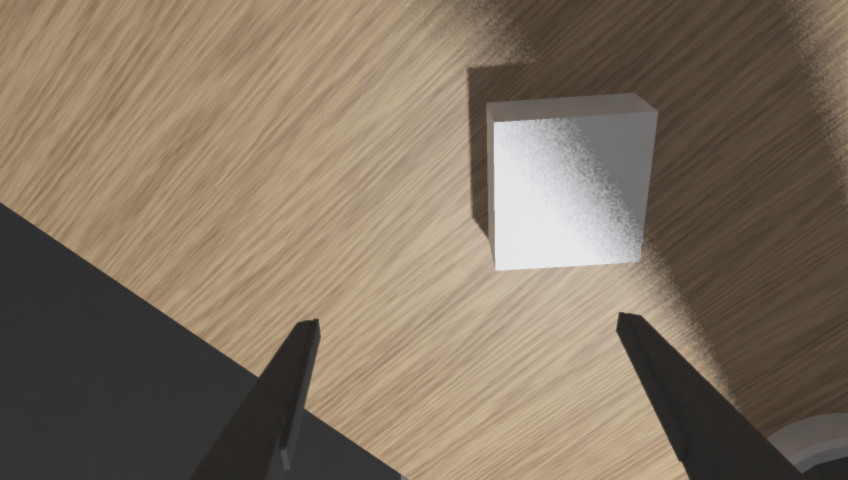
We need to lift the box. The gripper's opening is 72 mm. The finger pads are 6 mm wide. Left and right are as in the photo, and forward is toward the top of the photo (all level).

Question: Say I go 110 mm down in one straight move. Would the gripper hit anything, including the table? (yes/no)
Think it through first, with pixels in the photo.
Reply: Path of the gripper's tip: (468, 324) to (448, 161)
Height above the table: 128 mm to 18 mm
After 101 mm, a finger hits the box at (542, 162).
Answer: yes
